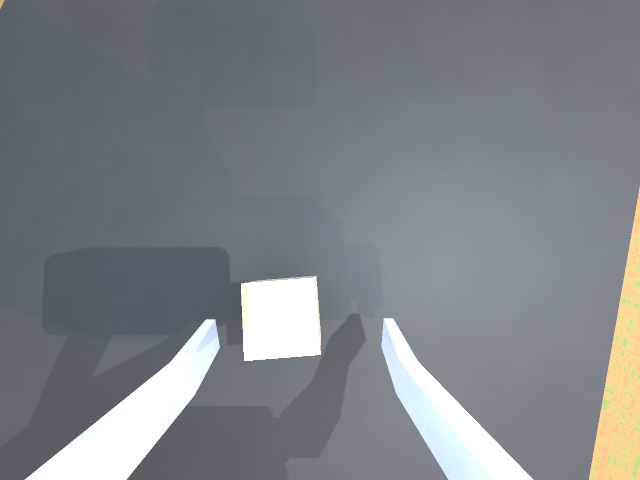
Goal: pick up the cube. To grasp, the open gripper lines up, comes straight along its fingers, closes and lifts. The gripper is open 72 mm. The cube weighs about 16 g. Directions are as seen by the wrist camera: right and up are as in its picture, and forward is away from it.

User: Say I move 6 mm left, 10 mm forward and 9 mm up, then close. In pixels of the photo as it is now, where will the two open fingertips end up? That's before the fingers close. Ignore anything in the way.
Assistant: (214, 306) and (365, 305)

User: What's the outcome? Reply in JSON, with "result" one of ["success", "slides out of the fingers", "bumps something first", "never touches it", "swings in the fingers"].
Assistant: {"result": "success"}

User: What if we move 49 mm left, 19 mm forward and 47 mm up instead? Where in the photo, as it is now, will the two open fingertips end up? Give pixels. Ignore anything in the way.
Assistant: (135, 228) and (276, 226)

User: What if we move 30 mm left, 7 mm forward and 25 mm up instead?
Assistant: (159, 275) and (314, 274)

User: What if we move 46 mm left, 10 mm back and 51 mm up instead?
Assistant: (90, 216) and (271, 214)

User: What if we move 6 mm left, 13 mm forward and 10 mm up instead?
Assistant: (215, 302) and (362, 301)
